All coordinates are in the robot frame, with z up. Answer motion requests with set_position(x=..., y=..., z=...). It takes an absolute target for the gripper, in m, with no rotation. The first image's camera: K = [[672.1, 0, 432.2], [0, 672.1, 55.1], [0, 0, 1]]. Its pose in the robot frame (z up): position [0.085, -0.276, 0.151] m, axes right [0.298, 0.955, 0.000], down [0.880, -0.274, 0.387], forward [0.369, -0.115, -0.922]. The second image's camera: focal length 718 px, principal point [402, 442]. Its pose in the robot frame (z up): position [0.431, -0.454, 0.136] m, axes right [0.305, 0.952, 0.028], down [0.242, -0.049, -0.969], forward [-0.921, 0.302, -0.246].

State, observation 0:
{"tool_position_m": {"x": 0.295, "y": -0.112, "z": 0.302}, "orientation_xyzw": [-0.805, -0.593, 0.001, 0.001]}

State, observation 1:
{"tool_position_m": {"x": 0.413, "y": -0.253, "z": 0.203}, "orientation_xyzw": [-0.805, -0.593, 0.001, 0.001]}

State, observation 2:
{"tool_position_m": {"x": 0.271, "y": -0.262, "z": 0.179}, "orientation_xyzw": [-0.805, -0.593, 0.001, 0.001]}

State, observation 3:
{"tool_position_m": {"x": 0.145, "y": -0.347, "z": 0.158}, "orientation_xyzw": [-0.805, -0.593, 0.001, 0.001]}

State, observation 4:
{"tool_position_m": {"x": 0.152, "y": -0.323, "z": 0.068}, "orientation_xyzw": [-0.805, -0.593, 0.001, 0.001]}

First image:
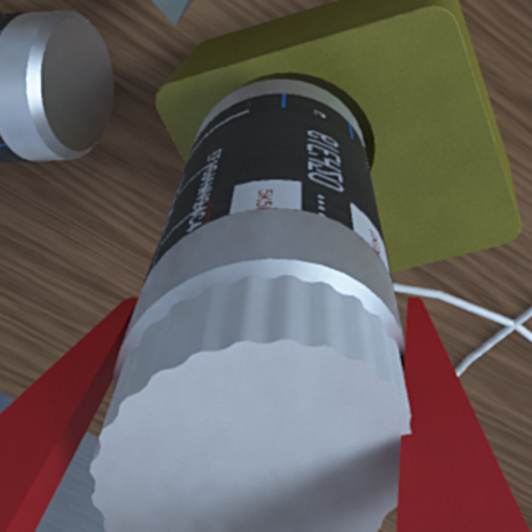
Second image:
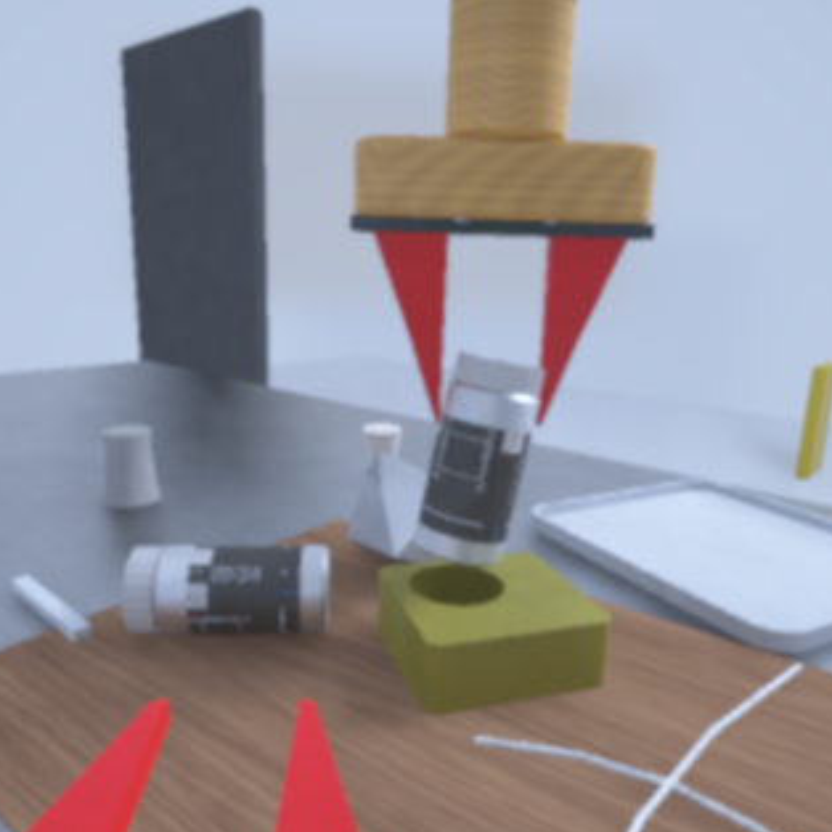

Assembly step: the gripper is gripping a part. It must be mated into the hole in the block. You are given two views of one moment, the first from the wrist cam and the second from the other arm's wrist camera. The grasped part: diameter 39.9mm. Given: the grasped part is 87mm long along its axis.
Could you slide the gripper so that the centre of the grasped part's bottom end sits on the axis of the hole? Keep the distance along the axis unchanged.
set_position(x=0.157, y=-0.324, z=0.068)
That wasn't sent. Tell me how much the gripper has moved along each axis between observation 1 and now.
{"x": -0.261, "y": -0.070, "z": -0.135}
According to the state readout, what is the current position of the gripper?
{"x": 0.152, "y": -0.323, "z": 0.068}
